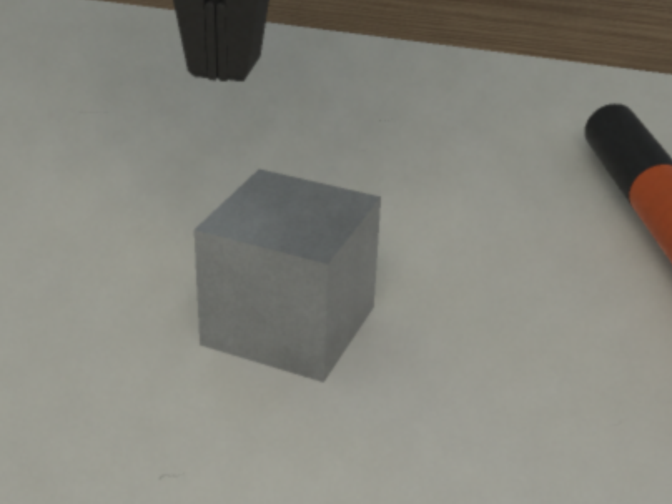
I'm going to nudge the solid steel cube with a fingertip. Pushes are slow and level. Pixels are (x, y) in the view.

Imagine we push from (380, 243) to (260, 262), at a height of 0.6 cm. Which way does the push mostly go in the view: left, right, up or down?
left

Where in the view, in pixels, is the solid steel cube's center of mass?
(290, 271)

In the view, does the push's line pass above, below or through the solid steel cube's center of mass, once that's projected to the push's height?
Above it

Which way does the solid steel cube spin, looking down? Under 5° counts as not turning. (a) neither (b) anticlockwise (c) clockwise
b
